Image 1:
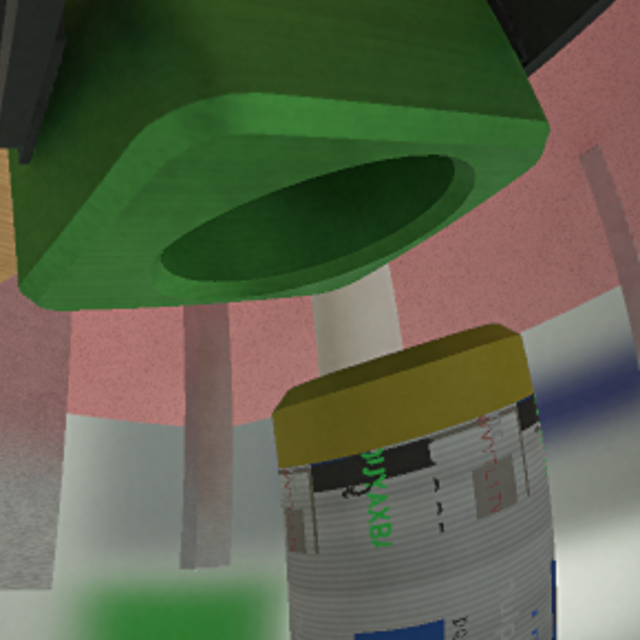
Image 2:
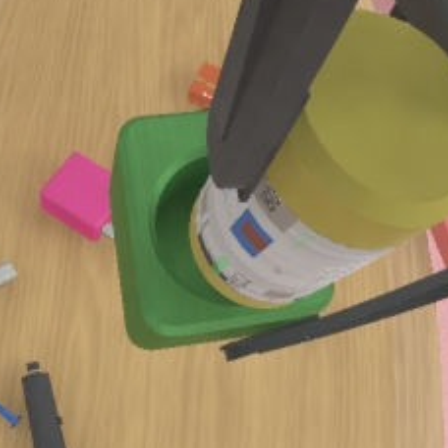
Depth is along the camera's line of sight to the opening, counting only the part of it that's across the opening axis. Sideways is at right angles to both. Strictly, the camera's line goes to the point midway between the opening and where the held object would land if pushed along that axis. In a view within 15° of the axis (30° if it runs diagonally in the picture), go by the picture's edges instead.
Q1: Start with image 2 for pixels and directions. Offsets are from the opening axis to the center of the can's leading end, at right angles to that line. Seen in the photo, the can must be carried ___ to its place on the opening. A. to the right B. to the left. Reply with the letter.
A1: B
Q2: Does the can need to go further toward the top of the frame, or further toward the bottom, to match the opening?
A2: Further toward the top
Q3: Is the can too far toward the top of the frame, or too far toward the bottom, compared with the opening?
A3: Too far toward the bottom
